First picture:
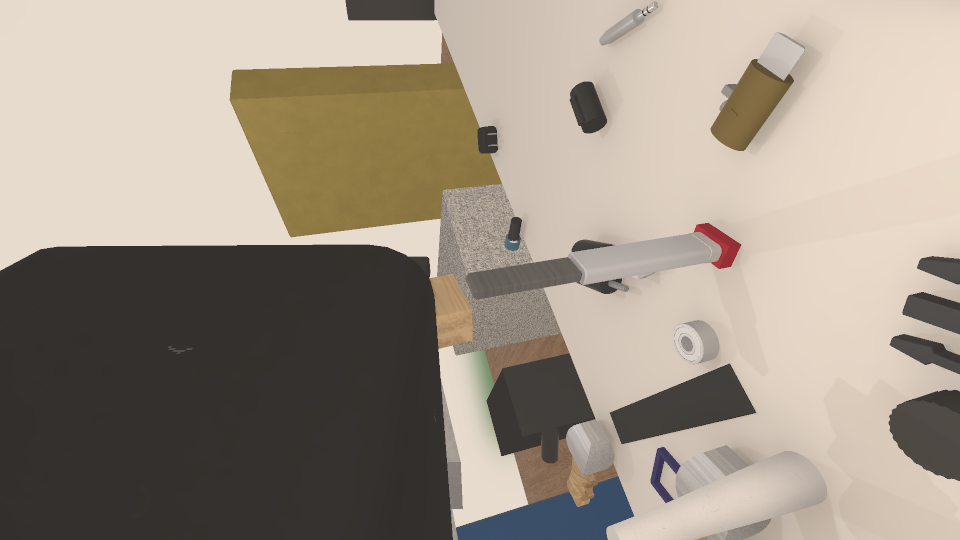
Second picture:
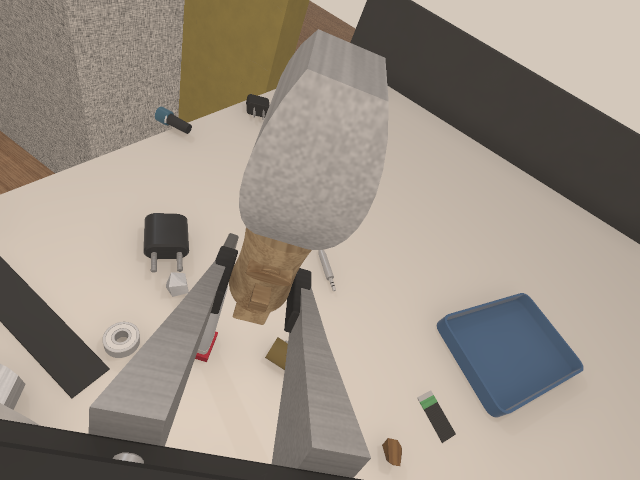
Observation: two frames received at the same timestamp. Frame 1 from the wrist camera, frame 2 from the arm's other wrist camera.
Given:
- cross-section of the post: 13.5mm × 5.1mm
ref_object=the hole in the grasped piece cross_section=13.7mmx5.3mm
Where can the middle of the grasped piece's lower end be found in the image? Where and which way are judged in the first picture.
(462, 305)

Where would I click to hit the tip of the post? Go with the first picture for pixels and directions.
(469, 286)

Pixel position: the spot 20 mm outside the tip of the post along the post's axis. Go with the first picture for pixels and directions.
(421, 294)

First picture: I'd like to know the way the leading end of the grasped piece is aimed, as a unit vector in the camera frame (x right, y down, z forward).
[0.94, -0.18, 0.27]

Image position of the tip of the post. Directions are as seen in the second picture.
(230, 242)

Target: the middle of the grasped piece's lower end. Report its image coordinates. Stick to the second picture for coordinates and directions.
(254, 298)

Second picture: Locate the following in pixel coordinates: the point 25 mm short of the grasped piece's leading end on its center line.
(267, 264)

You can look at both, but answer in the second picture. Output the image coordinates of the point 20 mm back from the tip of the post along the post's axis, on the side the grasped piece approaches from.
(237, 214)

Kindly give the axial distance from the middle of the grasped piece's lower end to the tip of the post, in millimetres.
11.1

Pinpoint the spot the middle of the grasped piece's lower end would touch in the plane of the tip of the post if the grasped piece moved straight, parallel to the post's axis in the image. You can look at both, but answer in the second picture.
(248, 311)

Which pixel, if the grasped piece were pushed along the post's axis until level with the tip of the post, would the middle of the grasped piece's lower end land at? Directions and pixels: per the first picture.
(496, 299)

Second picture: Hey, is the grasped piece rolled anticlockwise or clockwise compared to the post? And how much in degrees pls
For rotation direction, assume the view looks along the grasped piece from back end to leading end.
4 degrees anticlockwise

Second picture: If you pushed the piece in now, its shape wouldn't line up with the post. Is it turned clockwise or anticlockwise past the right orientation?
It's turned anticlockwise past it.

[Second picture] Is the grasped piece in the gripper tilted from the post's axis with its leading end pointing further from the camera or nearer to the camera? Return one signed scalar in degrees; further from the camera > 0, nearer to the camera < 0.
3

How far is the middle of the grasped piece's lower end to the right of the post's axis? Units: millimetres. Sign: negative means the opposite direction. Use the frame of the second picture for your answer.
16.9

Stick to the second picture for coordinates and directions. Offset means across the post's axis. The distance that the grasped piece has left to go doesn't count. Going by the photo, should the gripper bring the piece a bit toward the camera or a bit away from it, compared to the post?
A bit away from the camera, 32.8 mm.

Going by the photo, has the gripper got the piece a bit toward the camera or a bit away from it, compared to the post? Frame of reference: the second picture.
A bit toward the camera, 32.8 mm.
